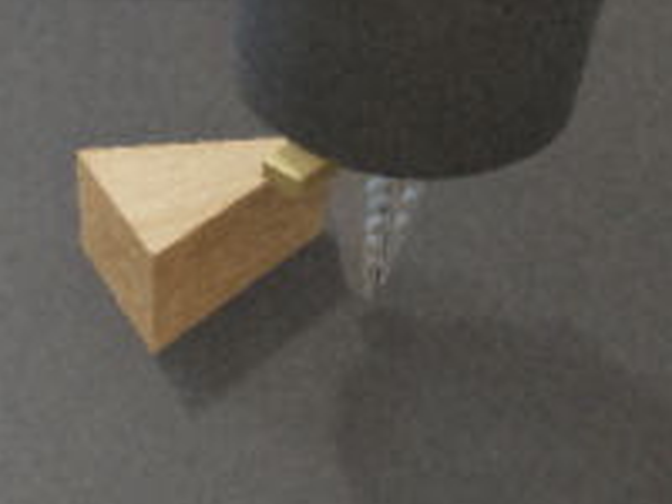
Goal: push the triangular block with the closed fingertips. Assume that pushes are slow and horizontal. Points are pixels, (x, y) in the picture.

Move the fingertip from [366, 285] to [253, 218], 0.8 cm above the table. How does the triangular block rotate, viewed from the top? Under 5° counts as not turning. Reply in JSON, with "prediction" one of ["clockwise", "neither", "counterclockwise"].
{"prediction": "counterclockwise"}
